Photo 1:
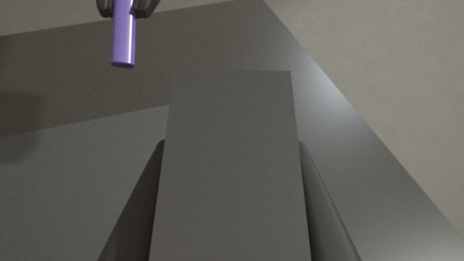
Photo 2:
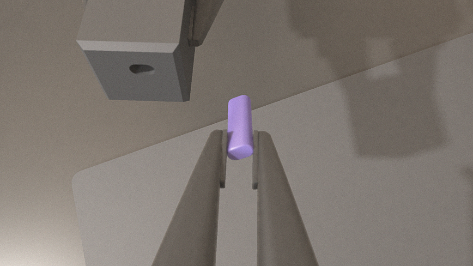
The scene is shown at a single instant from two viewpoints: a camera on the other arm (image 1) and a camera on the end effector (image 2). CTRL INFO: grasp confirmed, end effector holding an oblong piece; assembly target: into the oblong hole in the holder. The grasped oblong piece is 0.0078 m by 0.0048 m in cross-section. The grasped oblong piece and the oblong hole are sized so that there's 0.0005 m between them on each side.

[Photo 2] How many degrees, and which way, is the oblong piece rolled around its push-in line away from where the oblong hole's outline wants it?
24° counterclockwise.
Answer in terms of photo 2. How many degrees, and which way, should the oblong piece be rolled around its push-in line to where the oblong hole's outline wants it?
24° clockwise.
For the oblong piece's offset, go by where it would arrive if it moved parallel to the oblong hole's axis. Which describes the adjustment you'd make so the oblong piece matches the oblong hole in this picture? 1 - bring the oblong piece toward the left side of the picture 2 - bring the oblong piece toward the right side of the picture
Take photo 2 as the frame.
1
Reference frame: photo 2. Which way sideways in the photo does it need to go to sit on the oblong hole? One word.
left
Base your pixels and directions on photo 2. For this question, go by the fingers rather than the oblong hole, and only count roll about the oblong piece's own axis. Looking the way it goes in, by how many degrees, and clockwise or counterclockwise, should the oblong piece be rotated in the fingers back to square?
It should be rotated 24° clockwise back to square.
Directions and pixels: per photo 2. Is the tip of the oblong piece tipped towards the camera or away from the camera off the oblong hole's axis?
away
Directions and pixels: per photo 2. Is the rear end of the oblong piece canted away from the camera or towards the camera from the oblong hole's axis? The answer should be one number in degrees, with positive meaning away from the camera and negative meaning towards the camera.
-24
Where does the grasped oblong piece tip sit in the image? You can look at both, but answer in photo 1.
[122, 65]
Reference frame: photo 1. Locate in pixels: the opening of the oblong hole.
[223, 91]
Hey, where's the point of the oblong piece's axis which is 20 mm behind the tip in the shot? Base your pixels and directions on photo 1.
[124, 11]
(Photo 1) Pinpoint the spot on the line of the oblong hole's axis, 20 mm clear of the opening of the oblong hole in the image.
[225, 47]
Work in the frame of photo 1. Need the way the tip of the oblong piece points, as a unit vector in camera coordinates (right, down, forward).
[0.02, 0.98, -0.20]
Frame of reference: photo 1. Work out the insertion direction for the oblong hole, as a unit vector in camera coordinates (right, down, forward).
[-0.01, 0.82, -0.58]
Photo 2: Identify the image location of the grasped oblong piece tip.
[239, 102]
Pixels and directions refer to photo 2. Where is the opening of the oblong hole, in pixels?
[142, 69]
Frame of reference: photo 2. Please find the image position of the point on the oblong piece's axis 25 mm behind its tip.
[240, 151]
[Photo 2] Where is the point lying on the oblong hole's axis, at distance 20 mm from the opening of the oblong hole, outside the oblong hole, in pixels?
[133, 119]
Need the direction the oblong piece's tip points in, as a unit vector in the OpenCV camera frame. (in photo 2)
[0.00, -0.62, 0.78]
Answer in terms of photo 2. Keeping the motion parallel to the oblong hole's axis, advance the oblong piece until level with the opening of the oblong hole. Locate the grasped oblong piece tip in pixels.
[240, 74]
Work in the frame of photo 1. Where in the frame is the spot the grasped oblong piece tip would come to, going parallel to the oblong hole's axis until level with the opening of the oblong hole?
[116, 91]
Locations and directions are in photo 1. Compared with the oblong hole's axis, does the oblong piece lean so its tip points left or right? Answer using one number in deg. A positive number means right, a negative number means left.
7
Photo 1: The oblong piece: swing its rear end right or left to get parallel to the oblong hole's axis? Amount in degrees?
right, 7°
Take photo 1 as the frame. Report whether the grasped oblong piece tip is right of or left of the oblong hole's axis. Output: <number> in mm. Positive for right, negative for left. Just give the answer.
-33.4
